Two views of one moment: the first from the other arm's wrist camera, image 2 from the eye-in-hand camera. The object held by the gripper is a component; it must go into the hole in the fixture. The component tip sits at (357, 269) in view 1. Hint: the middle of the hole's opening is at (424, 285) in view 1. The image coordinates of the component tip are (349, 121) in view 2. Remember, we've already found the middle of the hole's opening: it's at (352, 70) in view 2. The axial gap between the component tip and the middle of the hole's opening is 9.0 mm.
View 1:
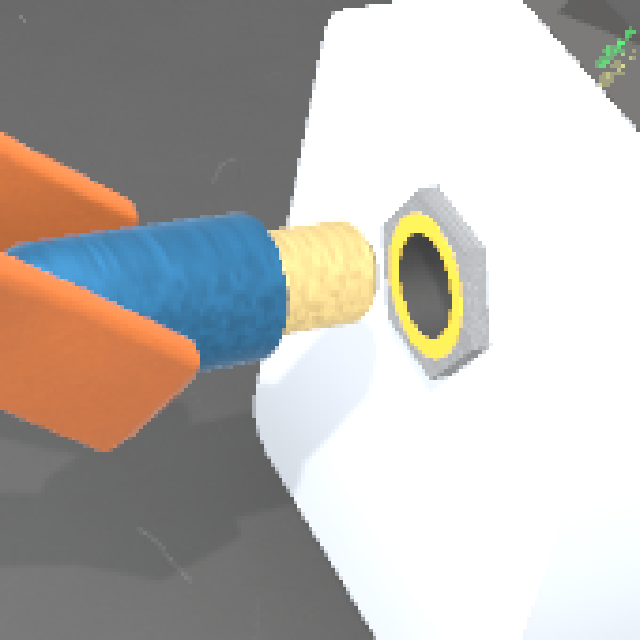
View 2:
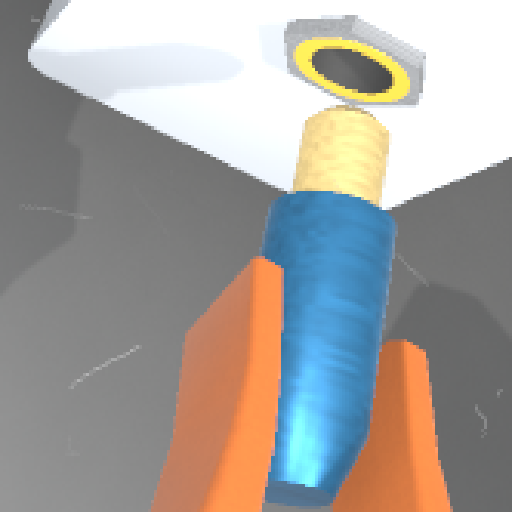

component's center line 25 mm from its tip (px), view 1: (154, 301)
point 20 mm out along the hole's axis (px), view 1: (257, 318)
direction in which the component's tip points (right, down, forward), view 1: [0.90, -0.16, 0.41]
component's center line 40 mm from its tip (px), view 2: (296, 437)
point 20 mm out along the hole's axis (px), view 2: (307, 205)
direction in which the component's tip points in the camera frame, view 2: [0.12, -0.81, 0.58]
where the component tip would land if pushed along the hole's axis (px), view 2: (368, 61)
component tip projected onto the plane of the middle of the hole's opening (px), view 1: (433, 255)
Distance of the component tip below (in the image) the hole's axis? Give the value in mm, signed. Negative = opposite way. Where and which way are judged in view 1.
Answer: -3.1
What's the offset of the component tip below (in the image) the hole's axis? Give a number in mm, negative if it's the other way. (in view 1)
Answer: -3.1
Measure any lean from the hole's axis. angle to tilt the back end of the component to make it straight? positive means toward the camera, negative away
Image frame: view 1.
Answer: -9.0°
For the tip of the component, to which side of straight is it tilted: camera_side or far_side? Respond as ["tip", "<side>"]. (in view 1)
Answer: ["tip", "far_side"]
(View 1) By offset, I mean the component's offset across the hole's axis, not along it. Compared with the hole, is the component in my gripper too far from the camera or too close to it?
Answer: It's too close to the camera.
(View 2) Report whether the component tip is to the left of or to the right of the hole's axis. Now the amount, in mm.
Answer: right, 1.7 mm
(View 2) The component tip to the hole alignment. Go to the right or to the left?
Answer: left
